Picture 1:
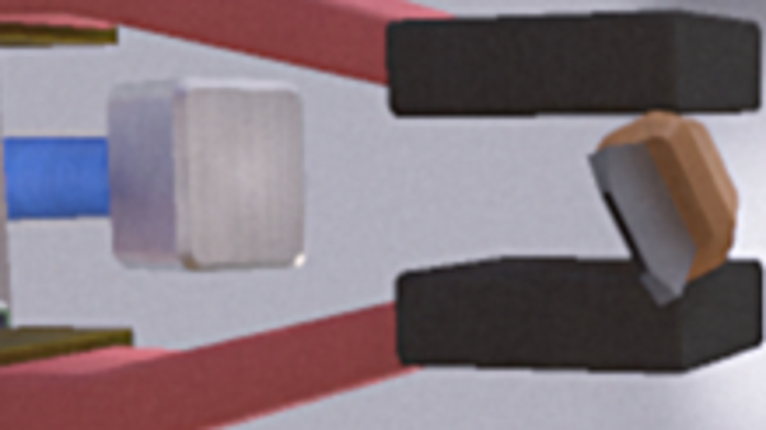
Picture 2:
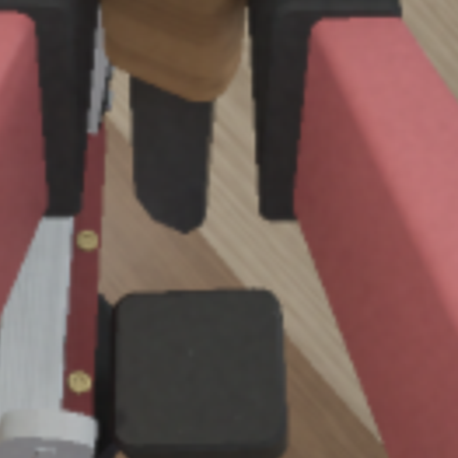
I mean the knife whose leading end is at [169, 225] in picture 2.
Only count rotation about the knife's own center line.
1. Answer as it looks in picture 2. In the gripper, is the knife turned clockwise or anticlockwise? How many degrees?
clockwise, 25 deg

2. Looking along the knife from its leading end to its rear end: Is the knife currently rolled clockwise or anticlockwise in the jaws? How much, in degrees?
anticlockwise, 25 deg

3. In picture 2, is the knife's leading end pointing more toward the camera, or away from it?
away

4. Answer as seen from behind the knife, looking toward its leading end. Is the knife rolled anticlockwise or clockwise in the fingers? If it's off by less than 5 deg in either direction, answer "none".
clockwise
